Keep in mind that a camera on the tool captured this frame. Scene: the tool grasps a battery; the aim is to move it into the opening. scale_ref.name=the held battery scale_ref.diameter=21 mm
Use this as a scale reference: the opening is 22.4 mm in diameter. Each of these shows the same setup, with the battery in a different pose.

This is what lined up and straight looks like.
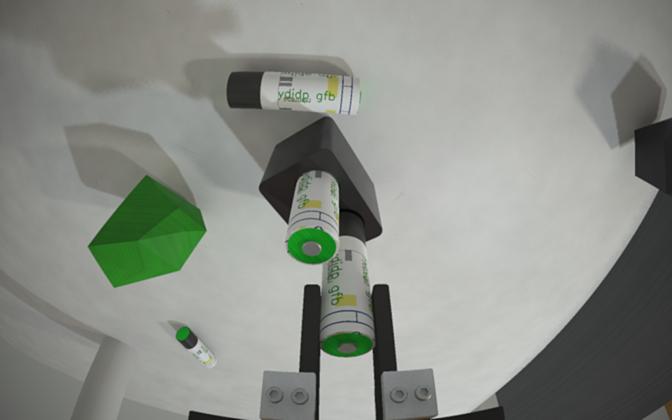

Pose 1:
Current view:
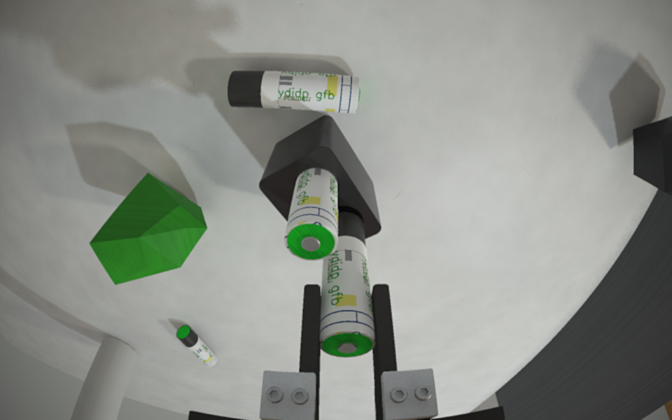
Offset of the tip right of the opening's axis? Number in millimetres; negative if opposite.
0
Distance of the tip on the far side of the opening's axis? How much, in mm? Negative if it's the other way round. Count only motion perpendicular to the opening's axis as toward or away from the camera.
0
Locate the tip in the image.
[343, 227]
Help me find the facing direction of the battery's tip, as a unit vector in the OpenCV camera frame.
[0.00, -0.59, 0.81]

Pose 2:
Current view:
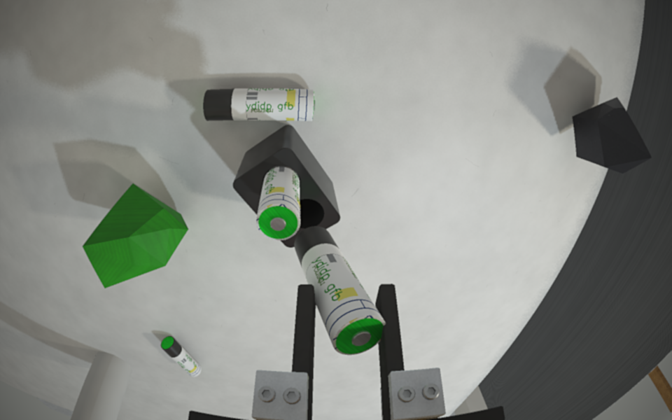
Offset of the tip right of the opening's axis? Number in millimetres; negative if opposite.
3
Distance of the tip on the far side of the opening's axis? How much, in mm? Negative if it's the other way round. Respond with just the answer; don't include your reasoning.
-1
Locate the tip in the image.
[313, 243]
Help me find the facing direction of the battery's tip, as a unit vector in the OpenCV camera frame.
[-0.30, -0.40, 0.86]

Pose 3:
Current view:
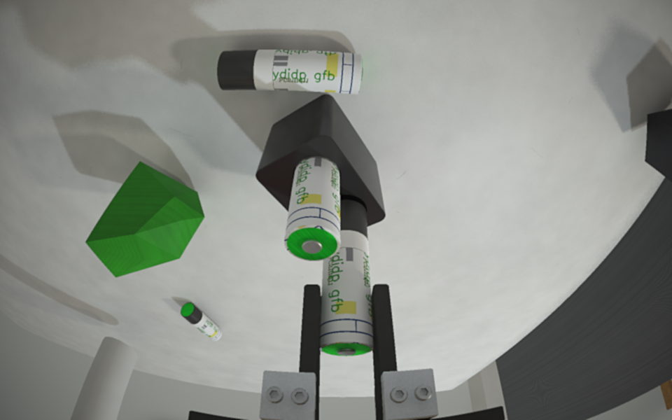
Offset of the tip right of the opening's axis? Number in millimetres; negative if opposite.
0
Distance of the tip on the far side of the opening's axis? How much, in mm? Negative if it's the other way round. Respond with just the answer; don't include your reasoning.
-1
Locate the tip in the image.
[345, 213]
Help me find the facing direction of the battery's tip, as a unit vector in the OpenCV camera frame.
[0.01, -0.75, 0.66]

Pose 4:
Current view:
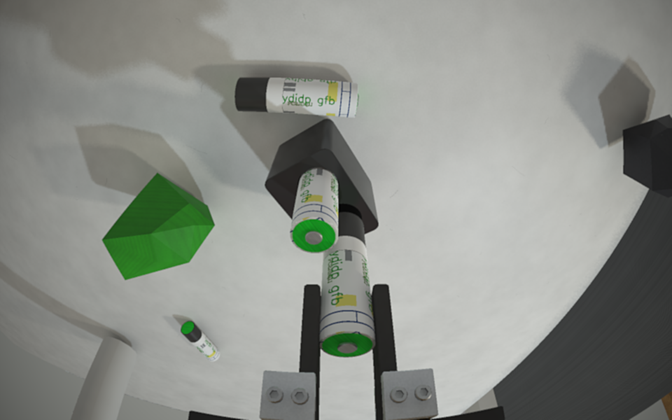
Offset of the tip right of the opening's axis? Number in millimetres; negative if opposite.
0
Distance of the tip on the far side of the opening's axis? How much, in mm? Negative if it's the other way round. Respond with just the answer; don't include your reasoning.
-6
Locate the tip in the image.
[343, 227]
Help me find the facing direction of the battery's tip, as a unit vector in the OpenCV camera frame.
[0.00, -0.59, 0.81]

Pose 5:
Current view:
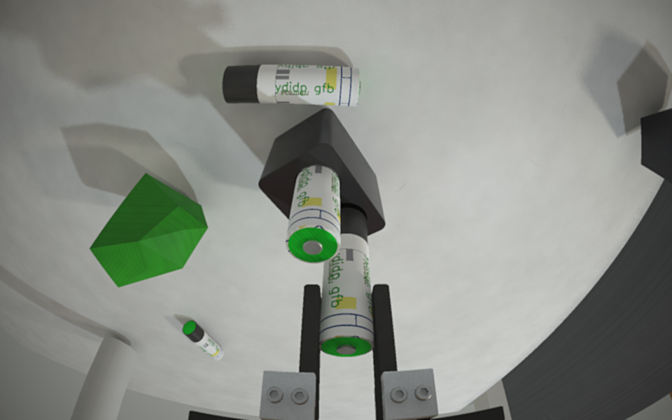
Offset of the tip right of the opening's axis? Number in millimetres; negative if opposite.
0
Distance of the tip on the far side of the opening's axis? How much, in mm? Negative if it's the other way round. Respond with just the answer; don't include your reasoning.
0
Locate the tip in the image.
[346, 222]
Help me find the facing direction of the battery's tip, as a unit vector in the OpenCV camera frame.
[0.02, -0.65, 0.76]

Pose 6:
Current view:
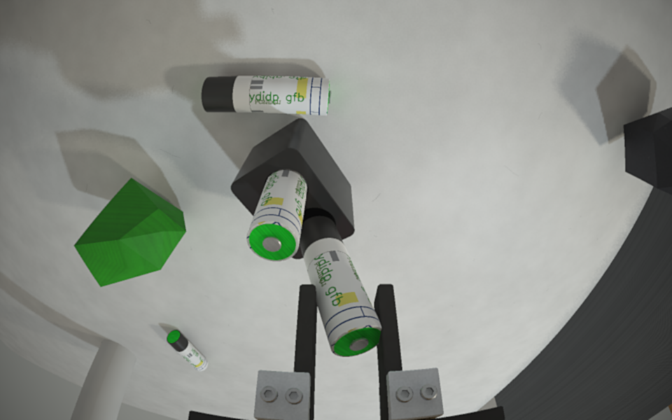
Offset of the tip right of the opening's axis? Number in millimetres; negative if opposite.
1
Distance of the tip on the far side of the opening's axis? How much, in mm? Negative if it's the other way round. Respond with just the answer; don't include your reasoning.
1
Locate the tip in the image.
[316, 232]
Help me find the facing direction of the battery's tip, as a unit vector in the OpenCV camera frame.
[-0.26, -0.54, 0.80]

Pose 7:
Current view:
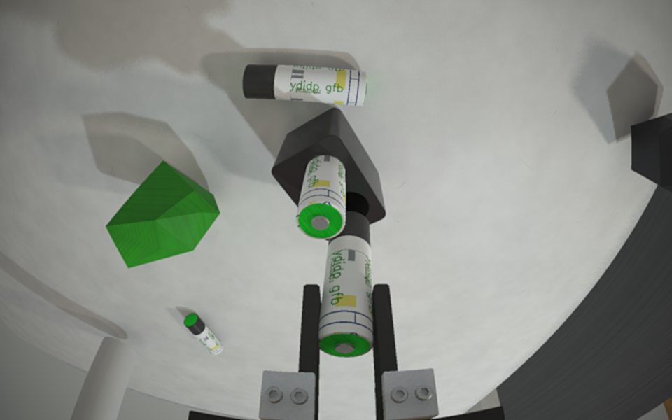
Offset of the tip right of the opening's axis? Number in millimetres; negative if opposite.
0
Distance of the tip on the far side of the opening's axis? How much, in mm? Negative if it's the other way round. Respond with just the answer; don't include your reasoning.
0
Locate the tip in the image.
[350, 226]
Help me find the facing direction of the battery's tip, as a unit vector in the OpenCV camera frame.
[0.06, -0.60, 0.80]
